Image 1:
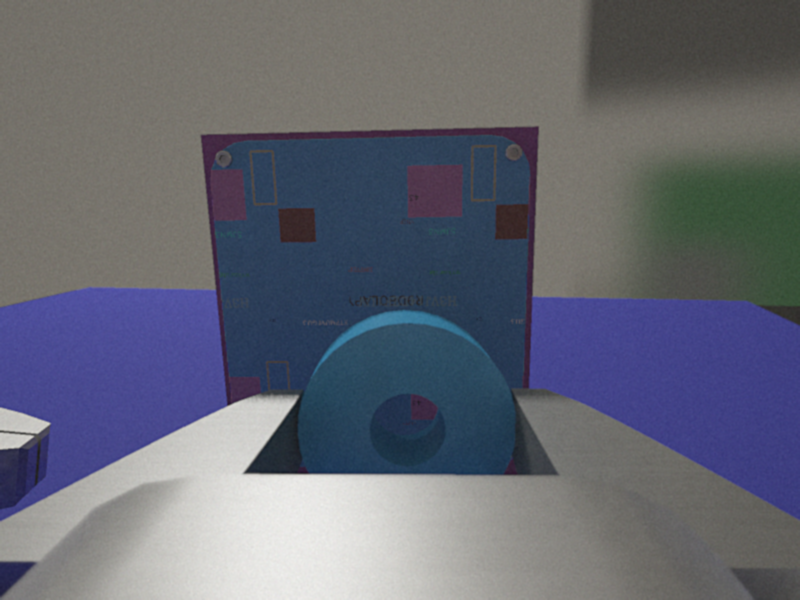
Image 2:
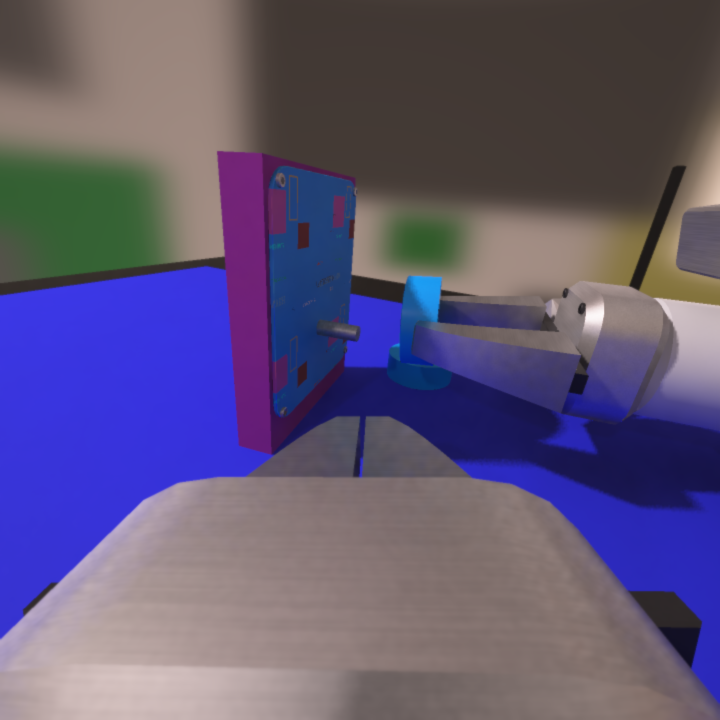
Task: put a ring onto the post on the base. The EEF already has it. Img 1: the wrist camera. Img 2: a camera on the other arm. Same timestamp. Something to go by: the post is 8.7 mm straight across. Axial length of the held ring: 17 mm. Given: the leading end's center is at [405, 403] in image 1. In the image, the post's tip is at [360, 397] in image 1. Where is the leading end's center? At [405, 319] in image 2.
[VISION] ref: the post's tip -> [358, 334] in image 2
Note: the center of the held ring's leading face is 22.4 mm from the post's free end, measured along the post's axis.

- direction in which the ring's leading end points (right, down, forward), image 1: [-0.03, -0.15, 0.99]

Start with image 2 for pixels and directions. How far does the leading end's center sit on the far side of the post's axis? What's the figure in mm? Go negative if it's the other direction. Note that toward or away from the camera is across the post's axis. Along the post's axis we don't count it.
+11.1
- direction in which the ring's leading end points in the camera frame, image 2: [-0.97, -0.10, 0.21]
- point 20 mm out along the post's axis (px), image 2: [394, 340]
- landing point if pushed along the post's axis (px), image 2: [366, 313]

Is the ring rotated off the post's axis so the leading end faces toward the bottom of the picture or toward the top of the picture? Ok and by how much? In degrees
down, 4.8°

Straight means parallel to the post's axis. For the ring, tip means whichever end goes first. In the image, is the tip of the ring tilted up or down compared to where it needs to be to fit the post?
down
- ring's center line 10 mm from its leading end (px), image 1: [406, 418]
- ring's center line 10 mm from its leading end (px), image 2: [423, 321]
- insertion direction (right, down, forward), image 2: [-0.95, -0.18, 0.25]
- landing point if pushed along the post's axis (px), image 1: [408, 373]

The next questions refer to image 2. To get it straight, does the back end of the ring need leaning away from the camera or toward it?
Toward the camera

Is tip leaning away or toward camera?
toward
